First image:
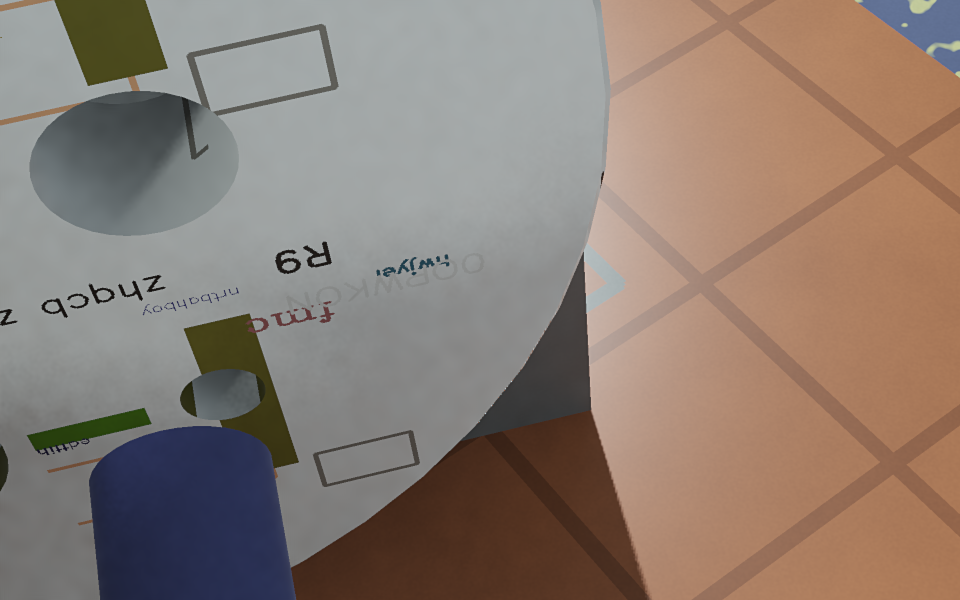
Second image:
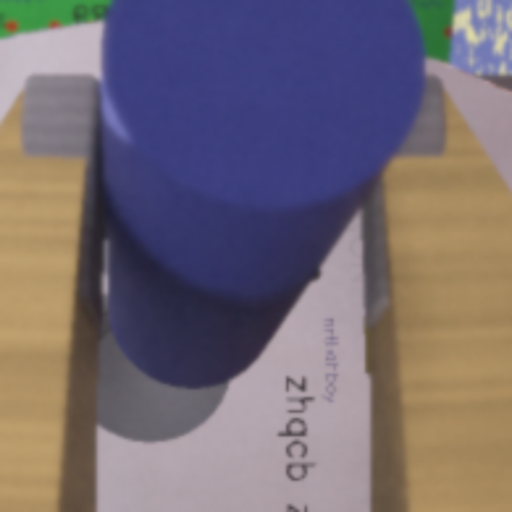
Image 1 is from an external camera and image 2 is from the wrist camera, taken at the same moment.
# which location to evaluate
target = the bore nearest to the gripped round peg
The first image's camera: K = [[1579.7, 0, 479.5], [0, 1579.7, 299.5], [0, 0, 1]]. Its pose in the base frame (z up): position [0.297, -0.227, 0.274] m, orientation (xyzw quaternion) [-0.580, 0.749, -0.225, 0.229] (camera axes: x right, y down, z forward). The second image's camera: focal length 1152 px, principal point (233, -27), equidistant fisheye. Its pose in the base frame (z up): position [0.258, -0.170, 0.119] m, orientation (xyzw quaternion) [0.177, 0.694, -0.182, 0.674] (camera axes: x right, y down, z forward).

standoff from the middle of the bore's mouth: 42.8 mm
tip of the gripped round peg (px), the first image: (181, 474)
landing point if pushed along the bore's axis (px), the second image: (193, 365)
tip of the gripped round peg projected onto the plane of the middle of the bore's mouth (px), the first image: (146, 203)
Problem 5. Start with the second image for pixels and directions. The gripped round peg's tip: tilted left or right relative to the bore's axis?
left
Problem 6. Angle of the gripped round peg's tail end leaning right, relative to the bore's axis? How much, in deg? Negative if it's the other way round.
3.8
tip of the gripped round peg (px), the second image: (192, 307)
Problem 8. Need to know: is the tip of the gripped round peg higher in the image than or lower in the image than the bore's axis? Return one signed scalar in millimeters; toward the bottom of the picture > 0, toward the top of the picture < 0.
0.4
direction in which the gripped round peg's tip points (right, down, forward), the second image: [-0.09, 0.48, 0.87]
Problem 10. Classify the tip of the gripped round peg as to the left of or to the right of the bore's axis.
right
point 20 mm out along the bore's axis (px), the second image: (143, 338)
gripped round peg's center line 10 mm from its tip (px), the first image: (192, 551)
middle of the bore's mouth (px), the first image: (136, 166)
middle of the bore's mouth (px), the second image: (149, 362)
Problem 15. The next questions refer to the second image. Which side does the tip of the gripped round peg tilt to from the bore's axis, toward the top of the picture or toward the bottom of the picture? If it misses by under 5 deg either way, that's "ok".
ok
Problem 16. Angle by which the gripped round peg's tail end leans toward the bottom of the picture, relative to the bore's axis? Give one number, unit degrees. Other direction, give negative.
0.3
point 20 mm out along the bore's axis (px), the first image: (151, 285)
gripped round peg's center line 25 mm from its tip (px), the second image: (207, 256)
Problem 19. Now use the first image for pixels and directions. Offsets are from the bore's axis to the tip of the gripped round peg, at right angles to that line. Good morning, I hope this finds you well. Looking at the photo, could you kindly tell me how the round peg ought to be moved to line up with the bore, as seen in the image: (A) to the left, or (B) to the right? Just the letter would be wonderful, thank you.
A
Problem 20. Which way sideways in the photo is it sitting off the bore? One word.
right
